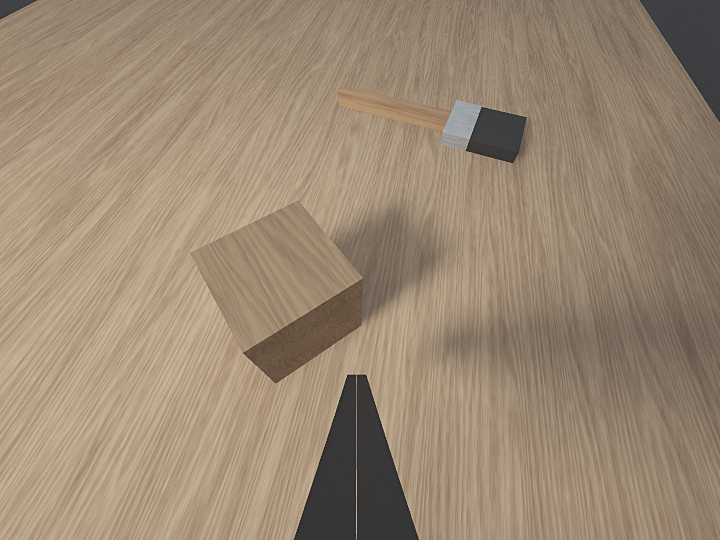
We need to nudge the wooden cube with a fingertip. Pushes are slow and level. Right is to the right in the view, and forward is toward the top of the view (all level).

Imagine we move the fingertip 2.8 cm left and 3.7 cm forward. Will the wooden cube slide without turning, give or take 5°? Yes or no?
Yes

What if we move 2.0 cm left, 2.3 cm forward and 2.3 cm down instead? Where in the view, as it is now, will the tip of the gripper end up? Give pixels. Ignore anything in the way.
[320, 352]

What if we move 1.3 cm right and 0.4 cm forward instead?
[384, 380]
